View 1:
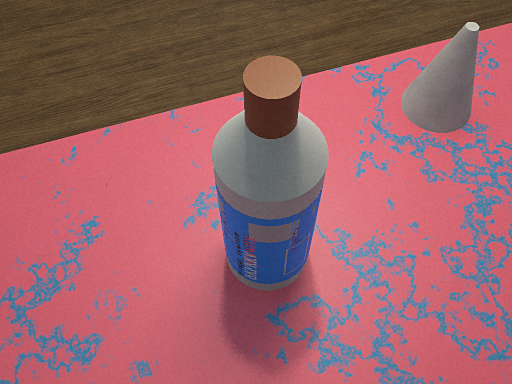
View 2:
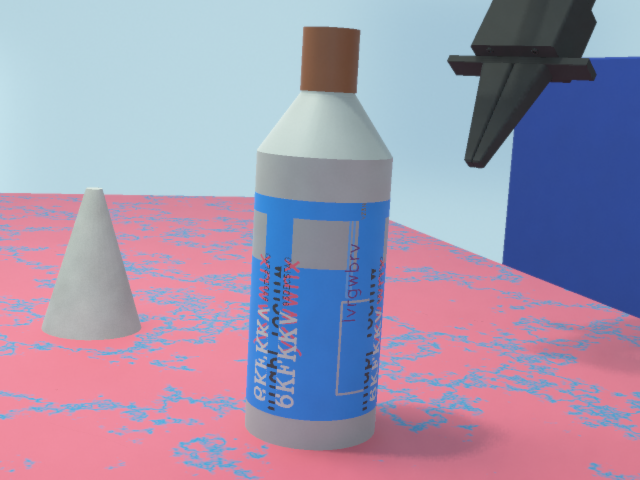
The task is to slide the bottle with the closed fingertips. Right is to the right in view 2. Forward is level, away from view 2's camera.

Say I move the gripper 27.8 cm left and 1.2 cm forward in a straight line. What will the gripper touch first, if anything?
Nothing
